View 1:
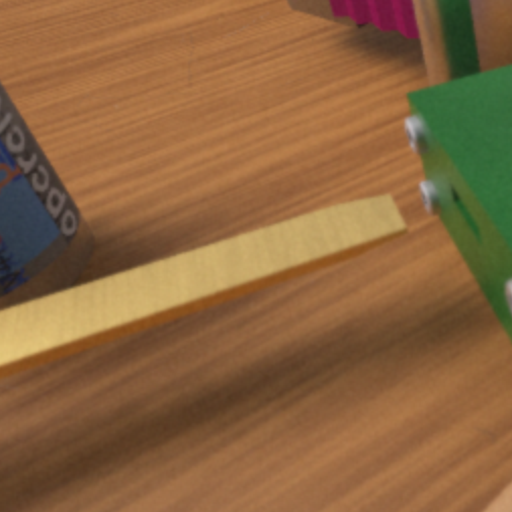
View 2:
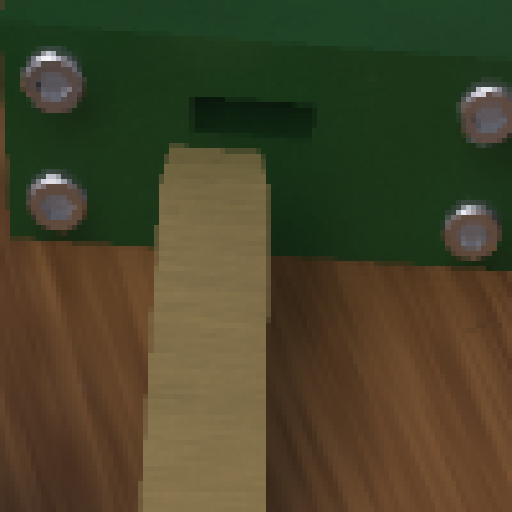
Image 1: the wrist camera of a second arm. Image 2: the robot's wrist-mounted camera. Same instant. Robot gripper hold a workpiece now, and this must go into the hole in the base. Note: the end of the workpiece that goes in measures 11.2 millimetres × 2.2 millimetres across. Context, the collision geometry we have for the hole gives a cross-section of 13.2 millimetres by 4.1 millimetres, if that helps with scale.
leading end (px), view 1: (398, 212)
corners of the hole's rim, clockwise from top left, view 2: (192, 96), (315, 105), (312, 141), (191, 132)
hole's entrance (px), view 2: (253, 119)
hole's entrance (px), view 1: (465, 213)
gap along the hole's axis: 9.4 mm
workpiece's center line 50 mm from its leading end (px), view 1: (29, 334)
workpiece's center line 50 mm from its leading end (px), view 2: (204, 461)
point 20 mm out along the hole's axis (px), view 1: (337, 257)
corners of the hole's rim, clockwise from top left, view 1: (449, 181), (478, 226), (482, 247), (453, 201)

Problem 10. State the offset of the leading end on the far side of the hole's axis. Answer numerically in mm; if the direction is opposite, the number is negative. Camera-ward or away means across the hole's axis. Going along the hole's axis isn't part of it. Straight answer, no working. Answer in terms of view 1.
2.3

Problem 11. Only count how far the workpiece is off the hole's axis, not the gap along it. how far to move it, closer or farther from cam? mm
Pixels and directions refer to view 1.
closer, 2.3 mm
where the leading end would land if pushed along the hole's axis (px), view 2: (217, 104)
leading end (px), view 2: (215, 154)
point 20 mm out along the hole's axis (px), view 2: (251, 227)
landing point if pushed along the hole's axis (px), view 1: (455, 194)
